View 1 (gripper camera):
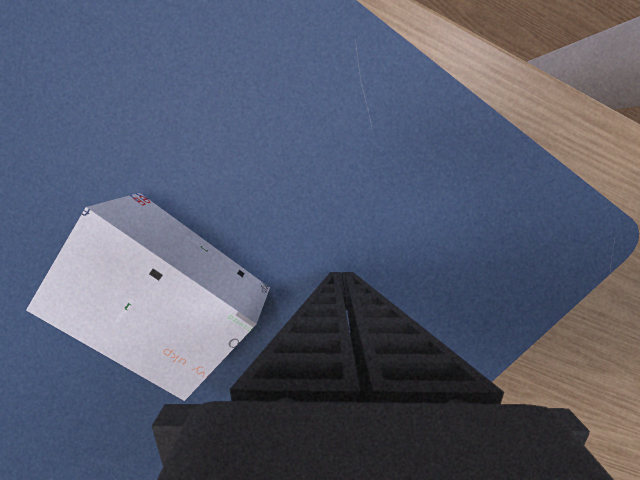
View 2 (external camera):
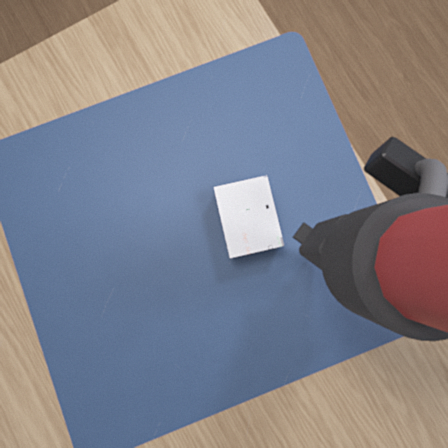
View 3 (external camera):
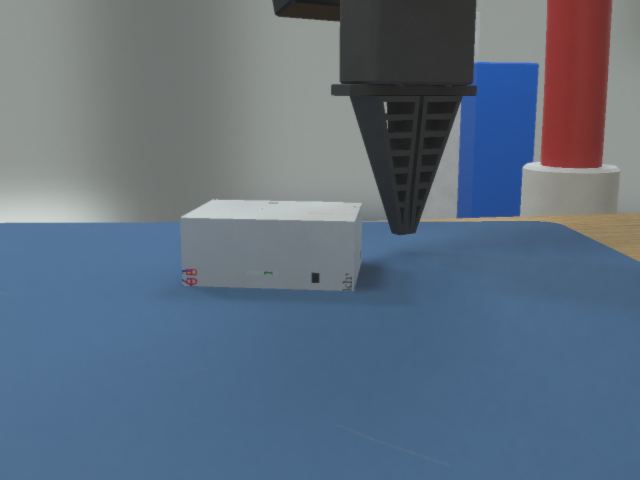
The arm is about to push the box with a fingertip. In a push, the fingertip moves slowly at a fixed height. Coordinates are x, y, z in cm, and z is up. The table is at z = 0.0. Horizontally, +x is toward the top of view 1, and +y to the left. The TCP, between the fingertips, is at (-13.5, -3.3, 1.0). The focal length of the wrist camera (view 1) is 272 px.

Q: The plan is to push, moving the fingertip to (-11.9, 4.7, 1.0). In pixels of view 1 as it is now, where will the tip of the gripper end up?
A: (177, 248)

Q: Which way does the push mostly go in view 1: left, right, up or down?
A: left

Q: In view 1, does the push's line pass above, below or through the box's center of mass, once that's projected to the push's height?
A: Above it

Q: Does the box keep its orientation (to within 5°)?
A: No.

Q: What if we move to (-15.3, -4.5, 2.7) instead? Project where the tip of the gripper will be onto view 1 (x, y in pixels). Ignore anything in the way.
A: (369, 330)
